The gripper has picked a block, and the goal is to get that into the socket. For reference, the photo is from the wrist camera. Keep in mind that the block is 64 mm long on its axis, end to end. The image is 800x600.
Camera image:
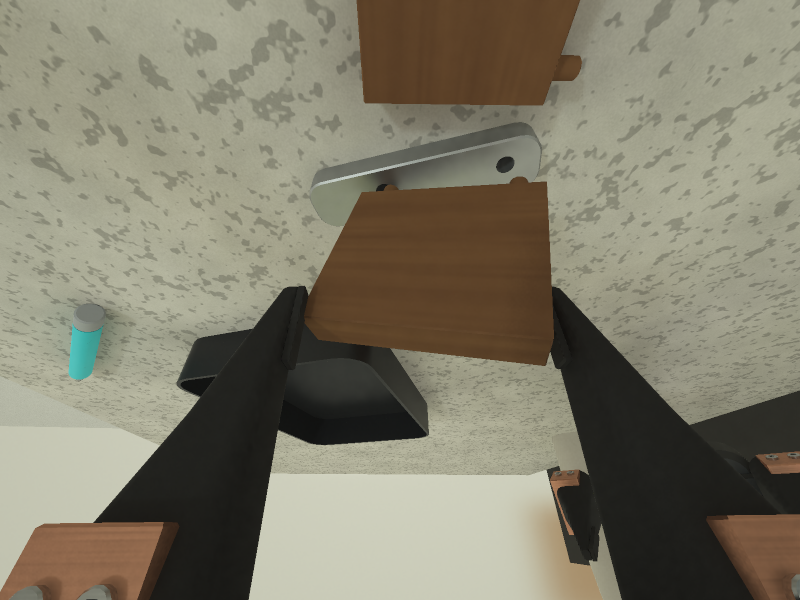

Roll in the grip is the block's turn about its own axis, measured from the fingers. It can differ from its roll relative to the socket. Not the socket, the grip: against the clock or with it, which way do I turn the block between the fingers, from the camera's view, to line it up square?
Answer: with

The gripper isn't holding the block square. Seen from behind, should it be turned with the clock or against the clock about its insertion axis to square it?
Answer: It should be turned with the clock.

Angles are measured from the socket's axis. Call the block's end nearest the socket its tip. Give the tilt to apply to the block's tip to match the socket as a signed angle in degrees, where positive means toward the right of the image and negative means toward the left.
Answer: -14°

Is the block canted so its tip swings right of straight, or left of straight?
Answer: Right

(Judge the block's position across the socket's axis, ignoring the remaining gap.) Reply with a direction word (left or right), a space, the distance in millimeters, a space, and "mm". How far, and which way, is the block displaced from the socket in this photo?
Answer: right 2.6 mm

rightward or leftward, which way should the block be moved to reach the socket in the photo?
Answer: leftward

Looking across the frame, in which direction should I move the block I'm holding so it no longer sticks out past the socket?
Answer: To the left.
